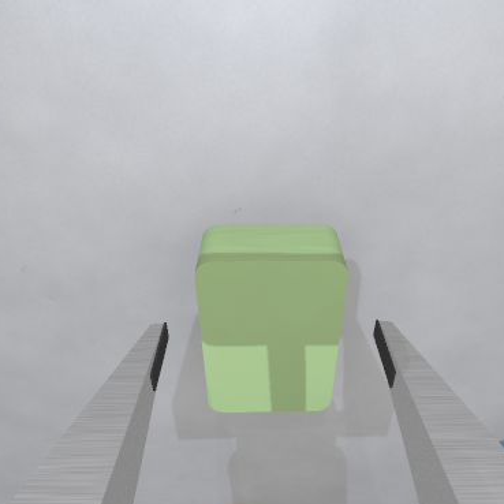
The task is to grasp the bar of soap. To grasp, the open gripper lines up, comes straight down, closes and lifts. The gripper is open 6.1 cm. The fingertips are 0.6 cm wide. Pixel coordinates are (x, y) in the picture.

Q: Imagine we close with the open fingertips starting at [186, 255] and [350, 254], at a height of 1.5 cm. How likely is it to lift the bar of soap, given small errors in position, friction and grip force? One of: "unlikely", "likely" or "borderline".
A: likely
